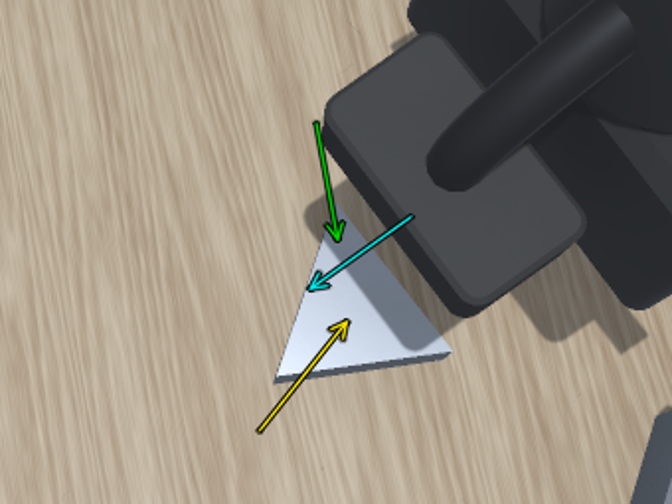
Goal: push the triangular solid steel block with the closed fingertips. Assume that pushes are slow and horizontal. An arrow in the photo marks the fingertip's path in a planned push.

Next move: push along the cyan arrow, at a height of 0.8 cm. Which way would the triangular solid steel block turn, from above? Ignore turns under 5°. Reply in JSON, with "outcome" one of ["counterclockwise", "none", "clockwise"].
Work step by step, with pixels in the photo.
The push goes from (411, 216) to (310, 288).
In the photo, it goes mostly left.
The center of mass is at (351, 313).
The push's line passes above the center of mass.
Pushing left, above the center of mass, turns it counterclockwise.
Answer: {"outcome": "counterclockwise"}
